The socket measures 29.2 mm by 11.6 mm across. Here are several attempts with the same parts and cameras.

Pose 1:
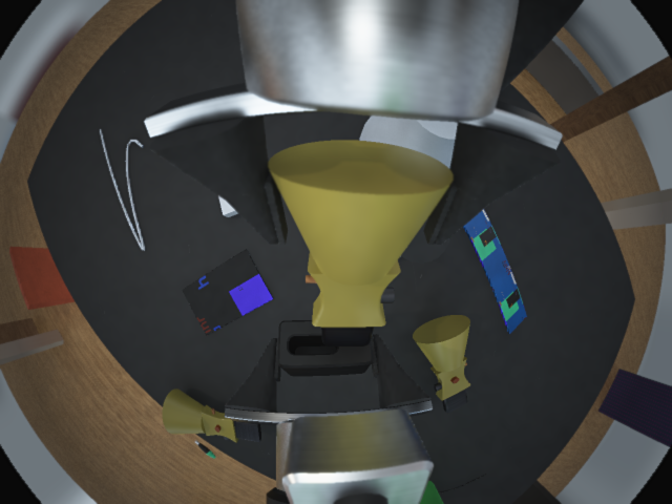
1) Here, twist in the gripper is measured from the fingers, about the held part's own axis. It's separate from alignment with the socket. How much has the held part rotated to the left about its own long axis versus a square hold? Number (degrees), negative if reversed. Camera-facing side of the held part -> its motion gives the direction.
0

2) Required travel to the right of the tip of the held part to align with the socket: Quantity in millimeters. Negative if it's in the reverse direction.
-20

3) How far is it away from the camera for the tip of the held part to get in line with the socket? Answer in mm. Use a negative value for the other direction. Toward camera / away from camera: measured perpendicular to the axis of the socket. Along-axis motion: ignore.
-1

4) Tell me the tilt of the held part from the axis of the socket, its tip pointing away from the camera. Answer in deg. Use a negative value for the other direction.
-13

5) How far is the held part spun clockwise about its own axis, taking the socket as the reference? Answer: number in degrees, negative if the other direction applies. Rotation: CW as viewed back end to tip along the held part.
3

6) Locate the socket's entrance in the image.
[312, 344]

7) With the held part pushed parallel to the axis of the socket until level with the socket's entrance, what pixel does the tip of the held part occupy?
[346, 339]

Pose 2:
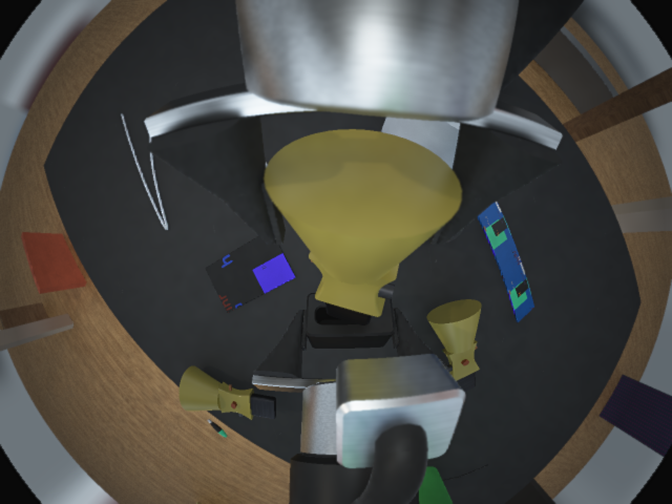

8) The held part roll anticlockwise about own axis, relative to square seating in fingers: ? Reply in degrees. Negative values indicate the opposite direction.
-18

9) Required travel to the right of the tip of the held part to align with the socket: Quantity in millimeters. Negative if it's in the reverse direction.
-6

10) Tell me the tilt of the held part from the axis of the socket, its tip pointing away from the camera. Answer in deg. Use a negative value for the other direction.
-2

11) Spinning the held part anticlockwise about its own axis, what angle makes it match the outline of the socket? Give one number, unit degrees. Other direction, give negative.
18

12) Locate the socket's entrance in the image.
[339, 314]

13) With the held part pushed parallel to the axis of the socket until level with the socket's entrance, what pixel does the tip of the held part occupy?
[348, 314]

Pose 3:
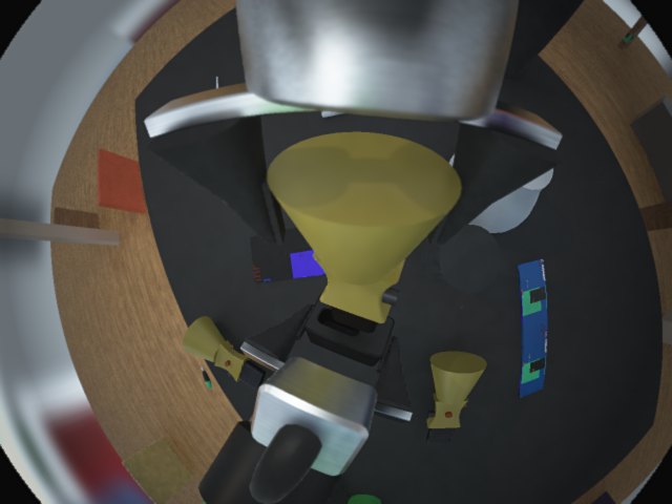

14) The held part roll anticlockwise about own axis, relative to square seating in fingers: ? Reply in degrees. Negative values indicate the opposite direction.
-24

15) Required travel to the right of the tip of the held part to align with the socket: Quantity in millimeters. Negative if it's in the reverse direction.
-9

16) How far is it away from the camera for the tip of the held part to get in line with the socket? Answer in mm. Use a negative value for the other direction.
3

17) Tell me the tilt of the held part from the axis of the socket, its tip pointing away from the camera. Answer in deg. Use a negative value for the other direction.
-5

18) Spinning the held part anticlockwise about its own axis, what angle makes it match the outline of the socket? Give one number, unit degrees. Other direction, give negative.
0

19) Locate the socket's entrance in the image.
[339, 321]

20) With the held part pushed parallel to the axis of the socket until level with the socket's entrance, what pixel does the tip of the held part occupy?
[353, 326]

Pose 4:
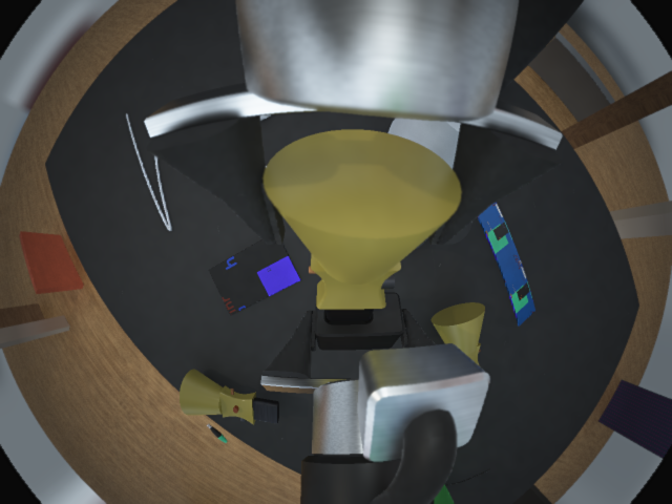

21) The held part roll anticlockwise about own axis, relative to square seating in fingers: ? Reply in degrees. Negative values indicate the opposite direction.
0

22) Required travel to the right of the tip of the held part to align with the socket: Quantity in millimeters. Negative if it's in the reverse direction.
0

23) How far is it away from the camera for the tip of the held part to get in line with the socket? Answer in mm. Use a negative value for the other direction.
0

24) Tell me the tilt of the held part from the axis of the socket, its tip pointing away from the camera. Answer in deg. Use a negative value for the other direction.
0

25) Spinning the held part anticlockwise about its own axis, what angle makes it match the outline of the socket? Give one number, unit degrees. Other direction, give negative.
0

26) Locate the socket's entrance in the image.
[348, 314]

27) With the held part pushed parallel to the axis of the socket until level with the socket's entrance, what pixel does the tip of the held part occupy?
[348, 314]

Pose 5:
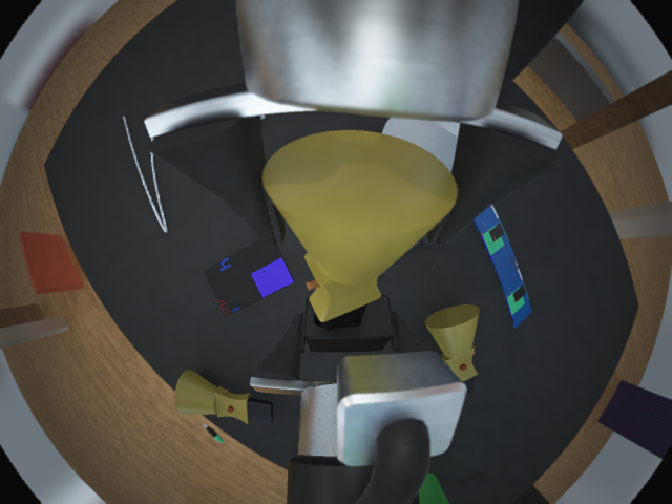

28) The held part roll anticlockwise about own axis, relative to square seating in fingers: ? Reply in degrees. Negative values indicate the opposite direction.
25

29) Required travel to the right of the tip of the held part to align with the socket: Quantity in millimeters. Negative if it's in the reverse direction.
-3

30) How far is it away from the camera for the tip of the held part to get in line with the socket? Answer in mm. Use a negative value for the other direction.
1

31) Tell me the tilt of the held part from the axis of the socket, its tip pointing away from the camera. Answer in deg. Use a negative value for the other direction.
-2

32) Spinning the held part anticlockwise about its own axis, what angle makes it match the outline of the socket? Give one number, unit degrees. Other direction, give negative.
-25

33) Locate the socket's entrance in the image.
[337, 317]

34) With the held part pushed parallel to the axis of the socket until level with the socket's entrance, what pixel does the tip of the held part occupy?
[342, 318]

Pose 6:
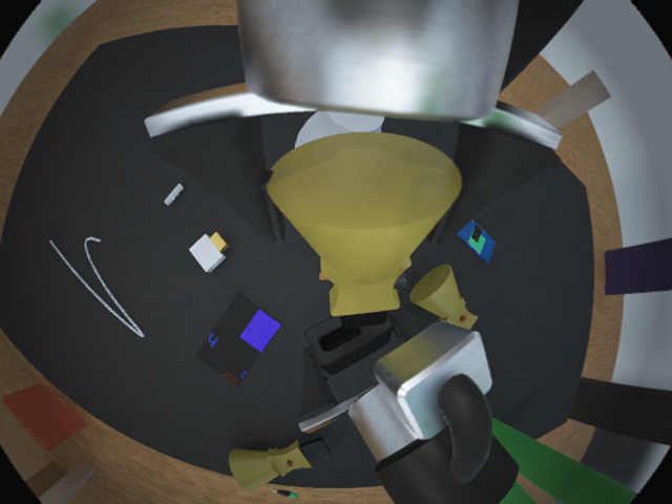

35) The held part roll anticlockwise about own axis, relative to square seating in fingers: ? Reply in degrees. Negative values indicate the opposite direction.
4

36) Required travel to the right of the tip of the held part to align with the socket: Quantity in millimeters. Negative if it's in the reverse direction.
-17

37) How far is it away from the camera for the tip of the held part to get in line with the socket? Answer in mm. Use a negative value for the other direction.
-1

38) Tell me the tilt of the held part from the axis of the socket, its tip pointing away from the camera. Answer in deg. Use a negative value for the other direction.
-1

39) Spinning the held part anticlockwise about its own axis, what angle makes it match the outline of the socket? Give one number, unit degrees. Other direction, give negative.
24

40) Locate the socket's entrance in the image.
[339, 335]

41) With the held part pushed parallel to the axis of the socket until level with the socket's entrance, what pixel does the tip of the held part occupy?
[364, 328]

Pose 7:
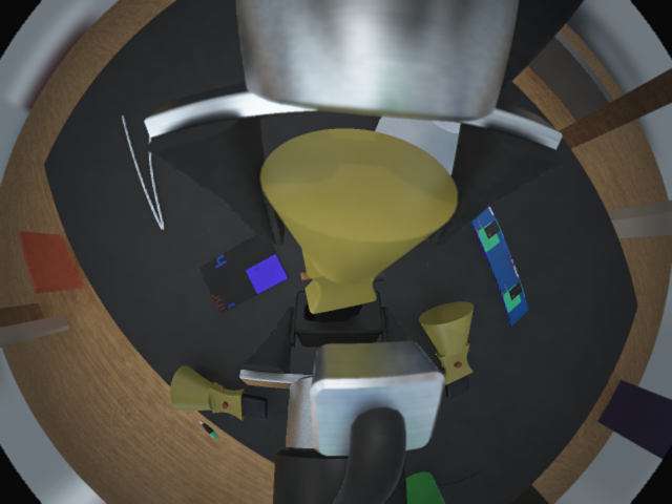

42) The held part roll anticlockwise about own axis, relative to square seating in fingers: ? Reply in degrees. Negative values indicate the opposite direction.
14

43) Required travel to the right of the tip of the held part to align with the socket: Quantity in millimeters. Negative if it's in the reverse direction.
-6

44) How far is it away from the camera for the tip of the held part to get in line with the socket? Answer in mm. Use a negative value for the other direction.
1

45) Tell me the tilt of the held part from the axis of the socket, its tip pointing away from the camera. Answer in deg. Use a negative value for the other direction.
1

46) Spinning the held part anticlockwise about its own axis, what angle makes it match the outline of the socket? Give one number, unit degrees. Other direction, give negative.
-14

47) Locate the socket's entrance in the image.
[327, 311]

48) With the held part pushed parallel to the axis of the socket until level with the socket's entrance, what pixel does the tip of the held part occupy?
[337, 313]

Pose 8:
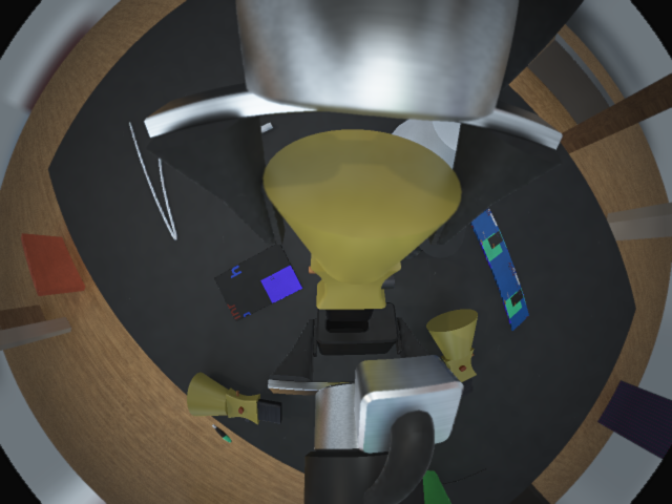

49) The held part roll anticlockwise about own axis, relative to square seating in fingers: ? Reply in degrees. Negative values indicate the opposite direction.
0

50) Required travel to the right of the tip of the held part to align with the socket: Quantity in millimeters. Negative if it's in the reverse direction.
0

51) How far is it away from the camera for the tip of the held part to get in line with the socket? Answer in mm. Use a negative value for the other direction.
0

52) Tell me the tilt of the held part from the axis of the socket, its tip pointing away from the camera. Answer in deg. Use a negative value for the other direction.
0

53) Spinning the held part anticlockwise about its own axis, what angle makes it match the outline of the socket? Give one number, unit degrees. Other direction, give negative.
0

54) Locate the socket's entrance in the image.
[347, 323]

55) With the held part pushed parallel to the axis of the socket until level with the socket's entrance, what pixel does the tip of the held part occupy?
[347, 323]
